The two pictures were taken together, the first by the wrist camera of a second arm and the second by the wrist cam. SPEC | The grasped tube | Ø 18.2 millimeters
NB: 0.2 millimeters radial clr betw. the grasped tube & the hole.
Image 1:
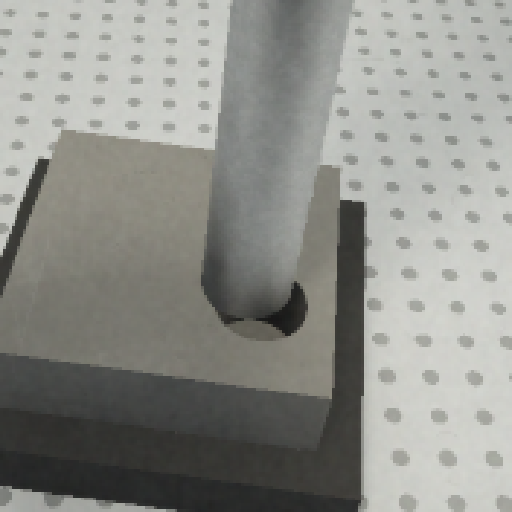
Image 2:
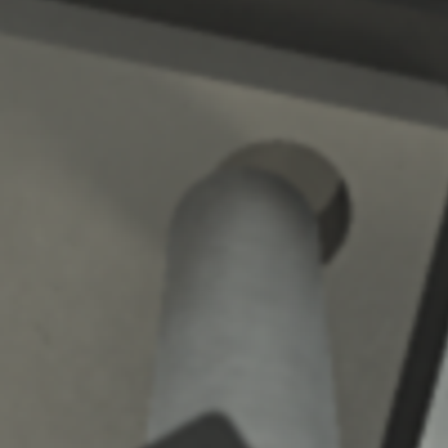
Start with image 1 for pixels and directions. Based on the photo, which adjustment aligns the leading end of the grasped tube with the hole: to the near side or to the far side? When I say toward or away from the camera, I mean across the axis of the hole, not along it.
Near side
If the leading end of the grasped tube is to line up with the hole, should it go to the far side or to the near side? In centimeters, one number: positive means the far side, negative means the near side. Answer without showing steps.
-0.31
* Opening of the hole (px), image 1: [261, 302]
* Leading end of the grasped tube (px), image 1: [246, 282]
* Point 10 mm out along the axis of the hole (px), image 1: [266, 270]
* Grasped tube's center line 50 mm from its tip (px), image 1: [278, 87]
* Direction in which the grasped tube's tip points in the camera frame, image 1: [-0.09, 0.70, 0.71]
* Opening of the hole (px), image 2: [275, 212]
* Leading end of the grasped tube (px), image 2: [243, 237]
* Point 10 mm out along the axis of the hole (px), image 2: [277, 243]
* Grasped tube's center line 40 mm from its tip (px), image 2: [242, 383]
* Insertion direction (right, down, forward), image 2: [-0.02, -0.24, 0.97]
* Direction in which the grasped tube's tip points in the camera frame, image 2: [-0.01, -0.23, 0.97]
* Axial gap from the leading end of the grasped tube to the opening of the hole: 0.16 cm
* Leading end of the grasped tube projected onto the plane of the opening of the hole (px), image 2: [243, 232]
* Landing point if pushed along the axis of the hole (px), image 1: [245, 287]
